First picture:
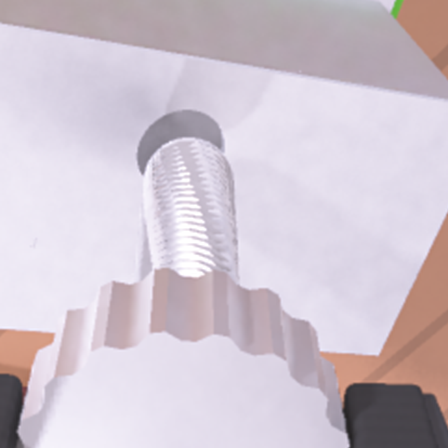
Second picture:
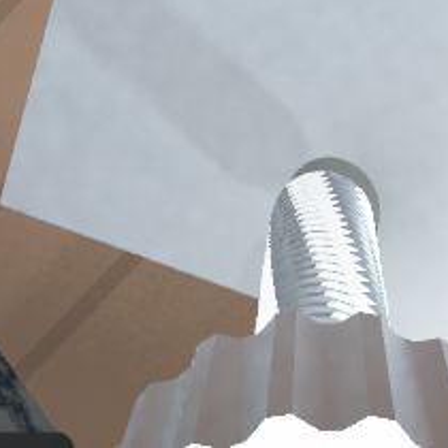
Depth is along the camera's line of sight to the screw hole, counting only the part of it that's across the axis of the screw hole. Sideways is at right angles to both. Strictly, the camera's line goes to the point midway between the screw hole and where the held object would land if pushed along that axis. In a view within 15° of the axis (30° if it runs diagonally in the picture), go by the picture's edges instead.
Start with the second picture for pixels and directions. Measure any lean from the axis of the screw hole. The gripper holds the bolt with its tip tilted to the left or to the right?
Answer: The tip is tilted to the left.
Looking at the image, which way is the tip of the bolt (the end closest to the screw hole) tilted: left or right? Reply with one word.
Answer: left
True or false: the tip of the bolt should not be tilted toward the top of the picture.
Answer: True
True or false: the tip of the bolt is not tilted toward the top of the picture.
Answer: False
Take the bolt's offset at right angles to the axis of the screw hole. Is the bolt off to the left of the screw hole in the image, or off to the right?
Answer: It's off to the right.
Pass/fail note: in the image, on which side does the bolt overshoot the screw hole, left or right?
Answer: Right
